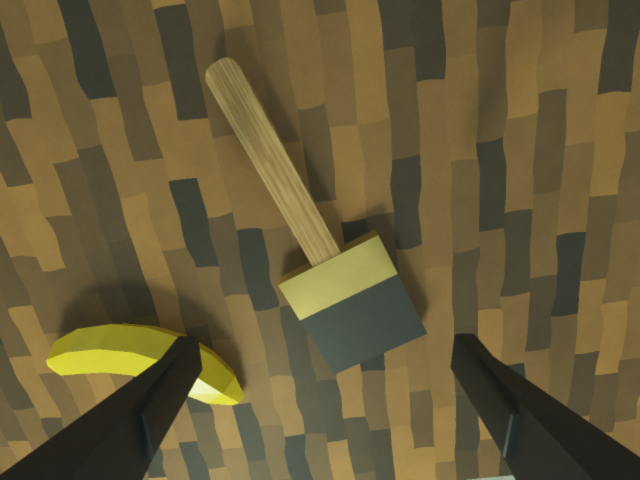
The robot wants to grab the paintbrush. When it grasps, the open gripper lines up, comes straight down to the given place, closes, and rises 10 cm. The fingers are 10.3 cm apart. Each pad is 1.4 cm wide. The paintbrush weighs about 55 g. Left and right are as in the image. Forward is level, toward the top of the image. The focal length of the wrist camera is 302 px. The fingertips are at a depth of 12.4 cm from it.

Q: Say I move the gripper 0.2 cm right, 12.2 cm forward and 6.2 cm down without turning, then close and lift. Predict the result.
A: A finger hits the paintbrush on the way in.

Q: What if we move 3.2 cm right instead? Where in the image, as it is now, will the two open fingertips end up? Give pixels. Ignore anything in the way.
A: [277, 353] and [530, 351]

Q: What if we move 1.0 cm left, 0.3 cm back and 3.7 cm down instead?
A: [209, 312] and [403, 311]
